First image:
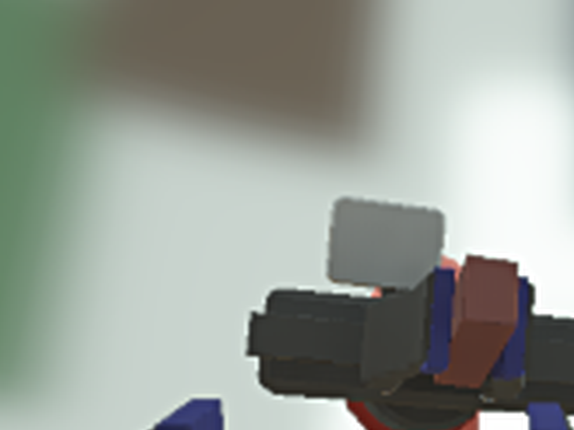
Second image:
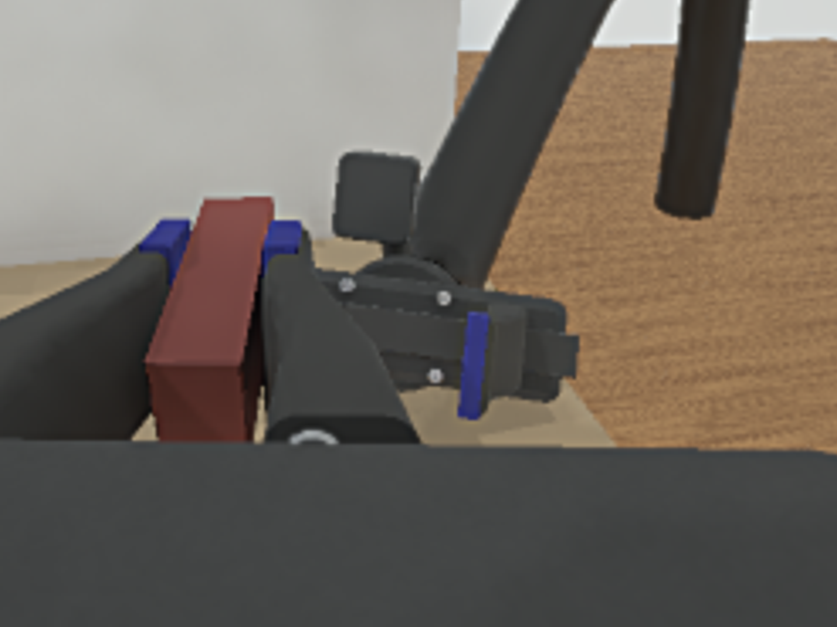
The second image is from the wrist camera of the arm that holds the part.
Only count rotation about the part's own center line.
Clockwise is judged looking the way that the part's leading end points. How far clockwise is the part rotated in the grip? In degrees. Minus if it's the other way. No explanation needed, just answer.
-2.3
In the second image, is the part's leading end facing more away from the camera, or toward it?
Away
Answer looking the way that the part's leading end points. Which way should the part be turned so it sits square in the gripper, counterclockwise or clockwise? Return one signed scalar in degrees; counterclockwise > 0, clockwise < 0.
-2.3
